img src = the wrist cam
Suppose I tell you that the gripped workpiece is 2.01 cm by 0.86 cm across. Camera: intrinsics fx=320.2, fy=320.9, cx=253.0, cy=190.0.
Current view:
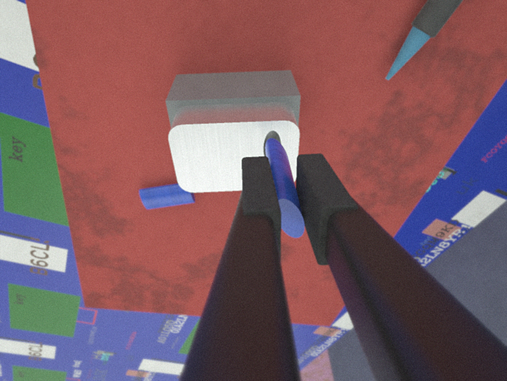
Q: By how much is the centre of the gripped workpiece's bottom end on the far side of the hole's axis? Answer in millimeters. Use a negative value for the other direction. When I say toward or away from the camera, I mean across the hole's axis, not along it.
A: -9

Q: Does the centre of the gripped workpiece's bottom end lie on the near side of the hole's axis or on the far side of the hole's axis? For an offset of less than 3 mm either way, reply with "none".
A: Near side

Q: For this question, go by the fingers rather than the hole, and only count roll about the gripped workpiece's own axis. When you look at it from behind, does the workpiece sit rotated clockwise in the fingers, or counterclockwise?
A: counterclockwise

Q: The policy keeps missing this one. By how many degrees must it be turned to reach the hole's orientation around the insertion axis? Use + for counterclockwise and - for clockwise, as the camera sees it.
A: -21°

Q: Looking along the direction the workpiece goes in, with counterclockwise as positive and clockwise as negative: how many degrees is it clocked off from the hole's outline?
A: 21°

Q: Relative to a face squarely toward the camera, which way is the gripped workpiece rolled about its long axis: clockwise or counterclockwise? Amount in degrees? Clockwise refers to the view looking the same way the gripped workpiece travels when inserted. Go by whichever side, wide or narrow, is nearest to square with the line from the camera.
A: Counterclockwise, 10 degrees

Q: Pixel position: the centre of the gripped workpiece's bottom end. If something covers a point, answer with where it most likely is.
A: [277, 157]

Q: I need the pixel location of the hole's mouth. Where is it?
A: [272, 148]

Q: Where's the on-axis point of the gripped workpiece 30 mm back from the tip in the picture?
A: [286, 202]

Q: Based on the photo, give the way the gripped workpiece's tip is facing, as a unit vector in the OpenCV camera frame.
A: [-0.05, -0.63, 0.77]

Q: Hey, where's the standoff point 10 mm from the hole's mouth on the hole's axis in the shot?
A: [274, 159]

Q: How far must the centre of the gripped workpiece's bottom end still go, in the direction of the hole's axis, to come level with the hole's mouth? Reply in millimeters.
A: 22 mm

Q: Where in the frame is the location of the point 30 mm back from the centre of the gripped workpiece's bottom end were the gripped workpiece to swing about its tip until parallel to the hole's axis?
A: [285, 202]

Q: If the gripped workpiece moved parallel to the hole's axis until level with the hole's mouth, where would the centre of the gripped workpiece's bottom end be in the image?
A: [273, 132]
